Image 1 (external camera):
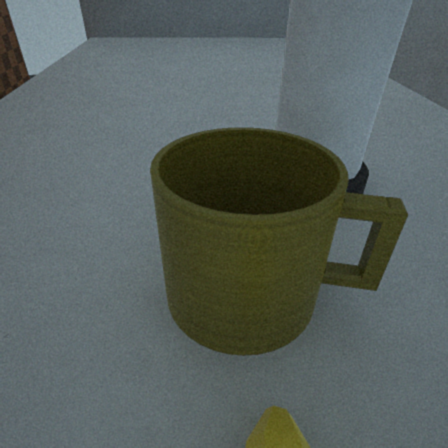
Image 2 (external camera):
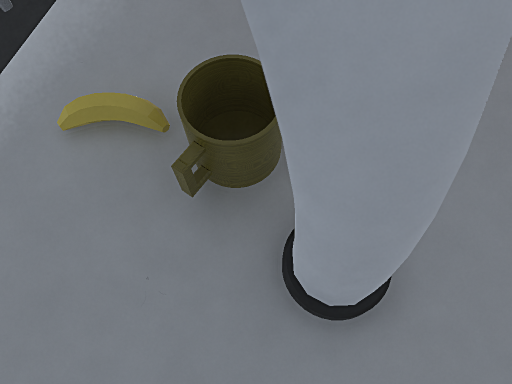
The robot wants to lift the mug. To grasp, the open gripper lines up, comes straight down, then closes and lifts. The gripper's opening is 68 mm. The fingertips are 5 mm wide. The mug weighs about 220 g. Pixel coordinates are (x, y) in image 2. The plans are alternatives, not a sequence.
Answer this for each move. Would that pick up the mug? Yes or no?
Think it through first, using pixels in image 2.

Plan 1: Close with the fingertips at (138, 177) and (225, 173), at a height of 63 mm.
Way in: clear.
The fingers overlap it by 7 mm from their tips.
They only catch its edge, so the first finger pushes it aside.
Answer: No

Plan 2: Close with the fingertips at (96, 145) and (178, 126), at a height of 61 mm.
Way in: a finger hits the mug at (178, 109).
Answer: No

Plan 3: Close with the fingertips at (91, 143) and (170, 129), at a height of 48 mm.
Way in: clear.
Between the pads: nothing. They close 43 mm to the side of it.
Answer: No

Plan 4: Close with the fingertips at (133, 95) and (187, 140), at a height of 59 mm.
Way in: a finger hits the mug at (187, 127).
Answer: No

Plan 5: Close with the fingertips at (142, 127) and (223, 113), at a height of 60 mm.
Way in: clear.
The fingers overlap it by 22 mm from their tips.
Width at the pads: 3 mm
Once gripped, the pads press on it head-on.
Weight: about 220 g
Center of mass: (230, 133), 37 mm horizontally from the middle of where it's gripped
The pads can hold that.
Answer: Yes
